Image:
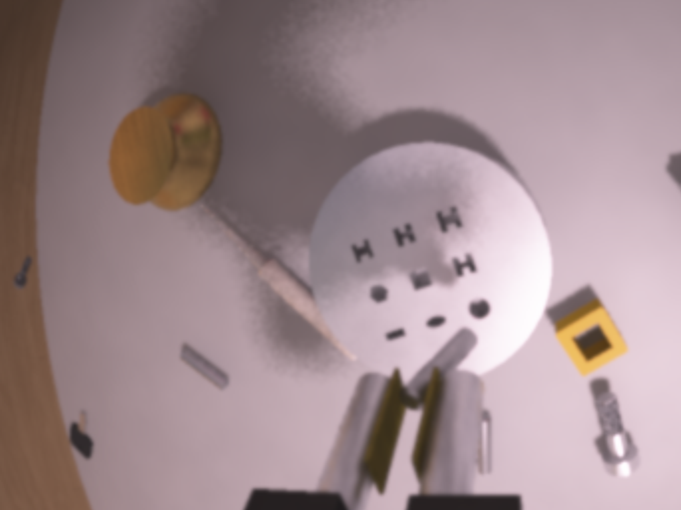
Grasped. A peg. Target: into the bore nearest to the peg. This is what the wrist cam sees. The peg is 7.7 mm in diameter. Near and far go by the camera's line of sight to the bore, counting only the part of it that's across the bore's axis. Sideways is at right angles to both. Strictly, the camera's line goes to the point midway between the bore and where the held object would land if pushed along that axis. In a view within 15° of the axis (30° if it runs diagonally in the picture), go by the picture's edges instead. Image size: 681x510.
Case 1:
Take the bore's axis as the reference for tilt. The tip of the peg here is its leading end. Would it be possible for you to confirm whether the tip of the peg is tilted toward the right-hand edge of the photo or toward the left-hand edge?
It is tilted toward the right-hand edge.
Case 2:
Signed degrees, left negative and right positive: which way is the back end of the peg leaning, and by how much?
-14.7°
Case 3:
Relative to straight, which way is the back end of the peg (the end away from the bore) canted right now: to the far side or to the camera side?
Far side
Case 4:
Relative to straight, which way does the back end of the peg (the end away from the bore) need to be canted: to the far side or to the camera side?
Camera side
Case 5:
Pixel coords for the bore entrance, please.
[479, 308]
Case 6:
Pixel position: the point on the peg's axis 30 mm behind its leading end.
[418, 392]
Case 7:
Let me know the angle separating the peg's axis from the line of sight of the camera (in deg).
42.2 degrees
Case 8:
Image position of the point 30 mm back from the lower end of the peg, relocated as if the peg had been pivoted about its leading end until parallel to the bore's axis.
[453, 377]
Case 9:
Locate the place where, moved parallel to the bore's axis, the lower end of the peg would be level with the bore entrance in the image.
[479, 308]
